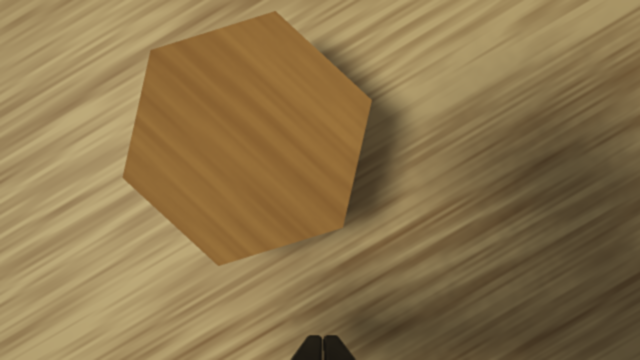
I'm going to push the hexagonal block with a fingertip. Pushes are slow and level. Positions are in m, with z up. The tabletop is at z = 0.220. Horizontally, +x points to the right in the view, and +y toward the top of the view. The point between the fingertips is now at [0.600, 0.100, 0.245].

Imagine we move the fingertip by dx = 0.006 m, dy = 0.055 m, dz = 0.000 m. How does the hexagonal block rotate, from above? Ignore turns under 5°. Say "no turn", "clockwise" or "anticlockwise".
anticlockwise

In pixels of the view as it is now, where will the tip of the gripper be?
[345, 138]

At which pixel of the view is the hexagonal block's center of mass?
[256, 143]

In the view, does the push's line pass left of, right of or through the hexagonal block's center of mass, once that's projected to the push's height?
Right of it

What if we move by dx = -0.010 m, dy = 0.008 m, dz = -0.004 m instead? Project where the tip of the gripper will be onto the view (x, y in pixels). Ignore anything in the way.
[283, 318]

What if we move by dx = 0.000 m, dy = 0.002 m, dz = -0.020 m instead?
[322, 323]

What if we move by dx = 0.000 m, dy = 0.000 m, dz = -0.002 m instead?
[322, 351]
